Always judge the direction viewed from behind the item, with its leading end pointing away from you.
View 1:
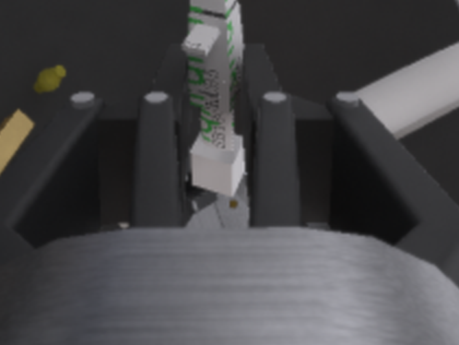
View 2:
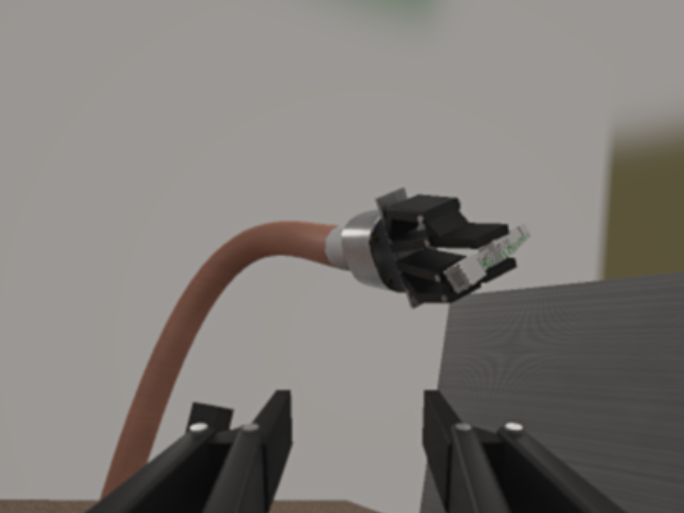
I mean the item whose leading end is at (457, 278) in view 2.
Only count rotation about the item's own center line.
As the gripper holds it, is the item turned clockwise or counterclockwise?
clockwise
